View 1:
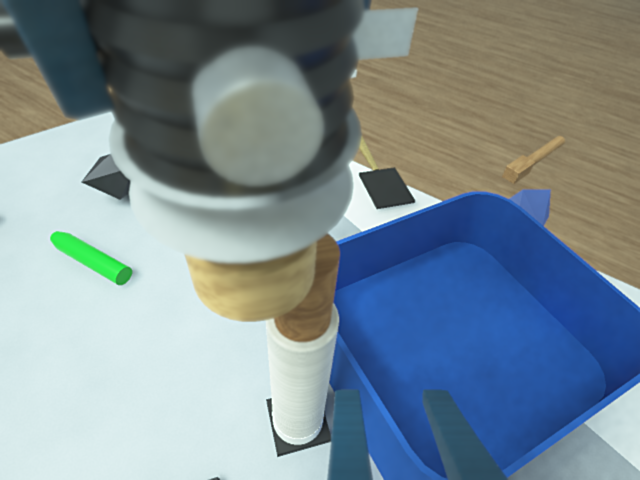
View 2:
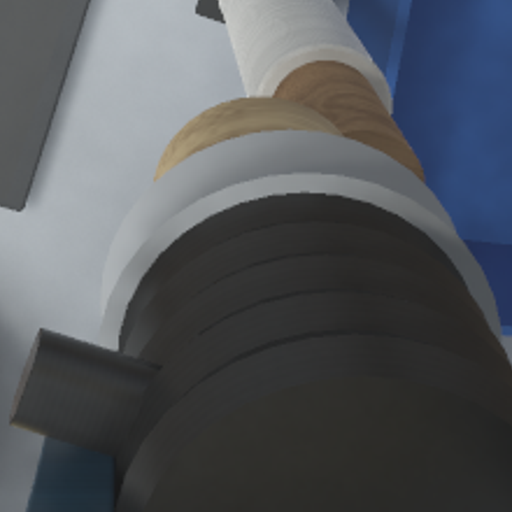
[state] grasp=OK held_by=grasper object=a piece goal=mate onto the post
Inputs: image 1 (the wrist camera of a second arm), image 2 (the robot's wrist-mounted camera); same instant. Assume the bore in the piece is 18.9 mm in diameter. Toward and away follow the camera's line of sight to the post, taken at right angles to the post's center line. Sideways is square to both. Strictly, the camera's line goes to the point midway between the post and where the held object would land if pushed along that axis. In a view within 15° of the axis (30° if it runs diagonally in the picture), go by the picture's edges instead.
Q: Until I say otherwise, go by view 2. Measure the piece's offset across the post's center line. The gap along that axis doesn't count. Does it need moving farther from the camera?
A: Yes.
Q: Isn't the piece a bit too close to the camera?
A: Yes
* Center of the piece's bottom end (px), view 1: x=254, y=270
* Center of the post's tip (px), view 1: x=305, y=251
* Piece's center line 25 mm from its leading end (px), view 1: x=246, y=192
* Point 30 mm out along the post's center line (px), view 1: x=309, y=157
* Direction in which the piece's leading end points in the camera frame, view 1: [-0.05, 0.67, 0.74]
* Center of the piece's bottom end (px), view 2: x=257, y=194
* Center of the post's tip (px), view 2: x=360, y=190
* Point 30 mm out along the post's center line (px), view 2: x=412, y=300
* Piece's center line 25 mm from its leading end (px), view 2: x=279, y=285
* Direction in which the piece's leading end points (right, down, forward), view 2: [0.01, -0.25, 0.97]
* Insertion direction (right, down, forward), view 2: [0.01, -0.25, 0.97]
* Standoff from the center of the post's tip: 2 mm
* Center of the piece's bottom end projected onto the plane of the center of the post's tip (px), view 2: x=255, y=188
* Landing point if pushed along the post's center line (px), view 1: x=254, y=275
